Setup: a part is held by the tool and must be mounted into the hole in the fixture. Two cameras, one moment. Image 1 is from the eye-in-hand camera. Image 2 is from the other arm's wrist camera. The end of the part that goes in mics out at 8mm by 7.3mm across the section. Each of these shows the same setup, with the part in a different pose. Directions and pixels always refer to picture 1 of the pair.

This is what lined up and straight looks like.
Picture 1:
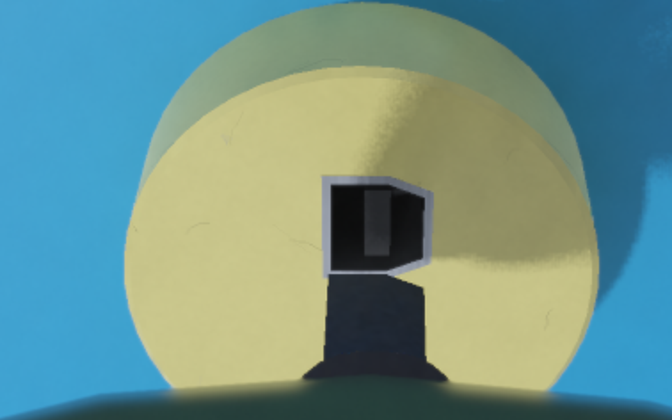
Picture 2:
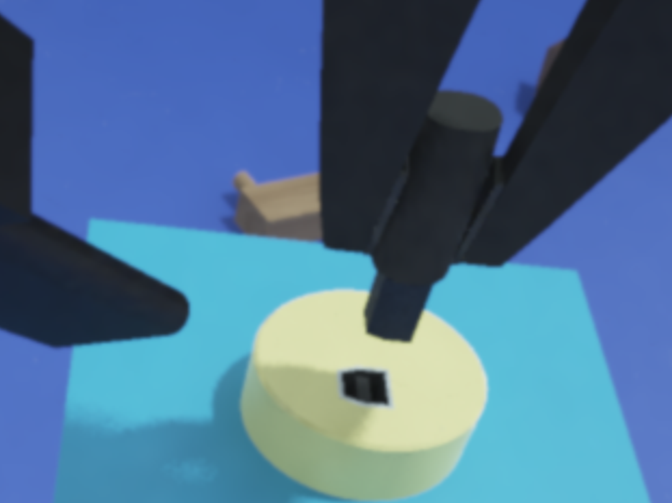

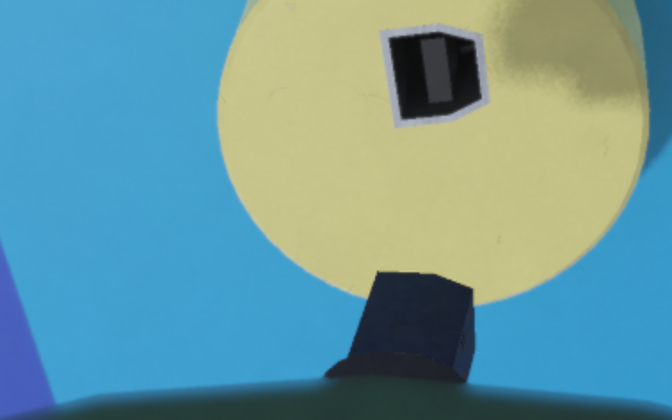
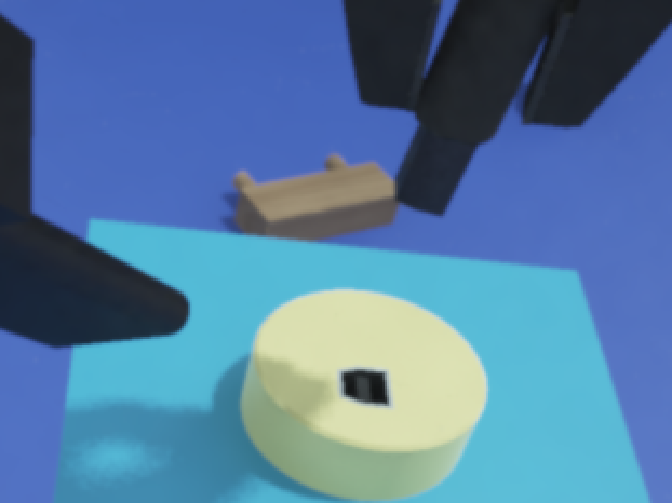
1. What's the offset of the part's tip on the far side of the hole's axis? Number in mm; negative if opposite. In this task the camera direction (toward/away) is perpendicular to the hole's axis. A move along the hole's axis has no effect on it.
3.0
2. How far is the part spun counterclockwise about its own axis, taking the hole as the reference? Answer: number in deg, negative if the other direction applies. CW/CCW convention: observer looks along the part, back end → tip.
-5
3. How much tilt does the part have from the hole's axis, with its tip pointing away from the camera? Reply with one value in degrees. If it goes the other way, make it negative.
-1
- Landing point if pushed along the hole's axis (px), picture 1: (451, 105)

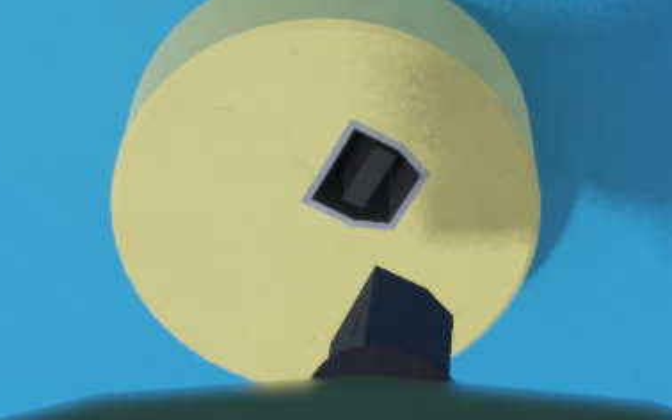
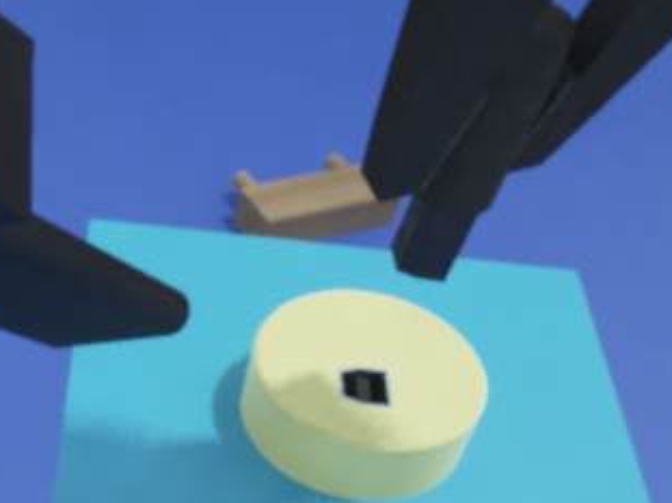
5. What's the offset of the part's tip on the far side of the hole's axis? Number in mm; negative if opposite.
-3.7
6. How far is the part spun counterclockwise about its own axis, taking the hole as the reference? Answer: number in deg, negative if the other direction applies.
3
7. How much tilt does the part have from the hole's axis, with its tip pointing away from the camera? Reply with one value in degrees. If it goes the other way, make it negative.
2
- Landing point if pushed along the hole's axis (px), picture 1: (394, 146)

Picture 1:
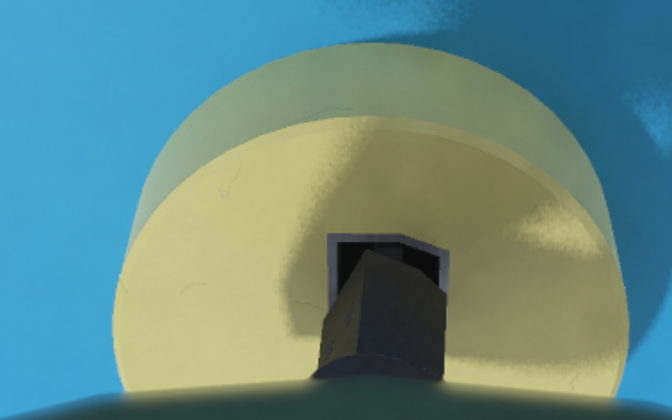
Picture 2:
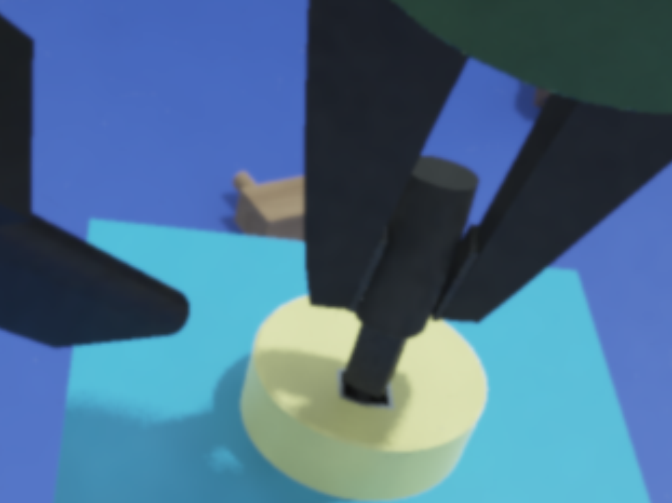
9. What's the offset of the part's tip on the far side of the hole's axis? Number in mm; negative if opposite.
0.1
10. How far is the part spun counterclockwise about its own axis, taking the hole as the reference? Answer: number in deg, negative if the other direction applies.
-25
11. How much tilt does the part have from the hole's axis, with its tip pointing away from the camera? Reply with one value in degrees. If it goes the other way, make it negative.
-7
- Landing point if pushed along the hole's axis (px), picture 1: (387, 290)
